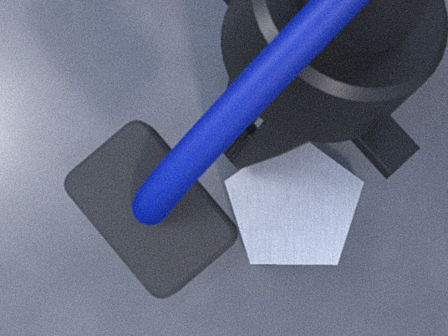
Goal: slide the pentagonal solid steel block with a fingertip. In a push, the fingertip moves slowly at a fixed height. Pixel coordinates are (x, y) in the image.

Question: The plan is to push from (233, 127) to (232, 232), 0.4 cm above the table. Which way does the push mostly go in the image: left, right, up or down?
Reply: down

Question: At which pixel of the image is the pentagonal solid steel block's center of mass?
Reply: (293, 205)

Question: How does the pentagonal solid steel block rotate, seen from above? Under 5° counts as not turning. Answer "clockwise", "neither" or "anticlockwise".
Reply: anticlockwise
